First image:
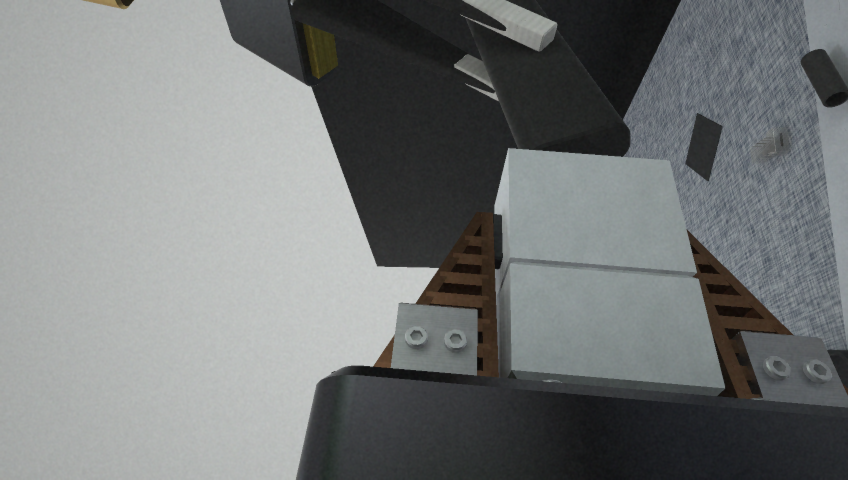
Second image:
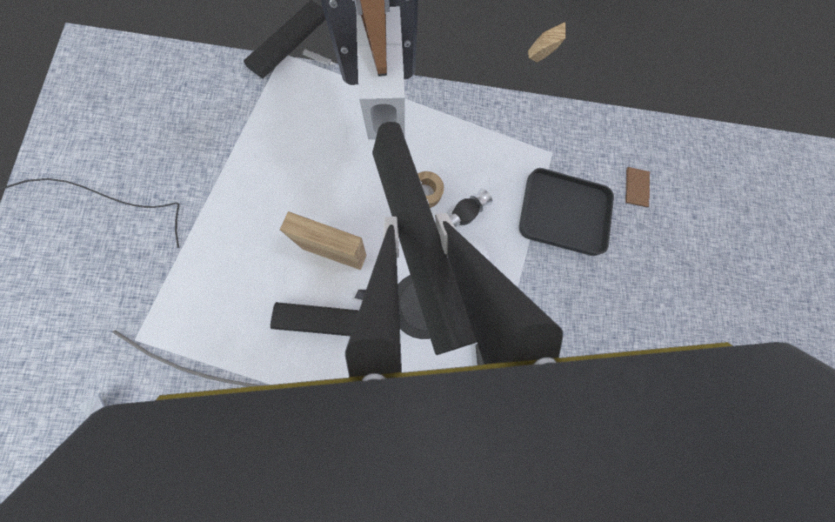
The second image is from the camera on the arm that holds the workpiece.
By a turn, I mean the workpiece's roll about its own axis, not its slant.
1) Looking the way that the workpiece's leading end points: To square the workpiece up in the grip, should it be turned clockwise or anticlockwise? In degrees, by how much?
anticlockwise, 17.4 degrees
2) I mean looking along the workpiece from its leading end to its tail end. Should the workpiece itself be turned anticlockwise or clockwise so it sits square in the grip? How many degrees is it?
clockwise, 17.4 degrees
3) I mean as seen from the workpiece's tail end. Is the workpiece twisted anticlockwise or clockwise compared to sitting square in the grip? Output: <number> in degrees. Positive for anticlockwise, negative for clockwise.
-17.4
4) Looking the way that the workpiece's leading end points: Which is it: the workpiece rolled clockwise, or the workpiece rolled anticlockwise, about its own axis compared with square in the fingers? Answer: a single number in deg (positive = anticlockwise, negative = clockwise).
-17.4
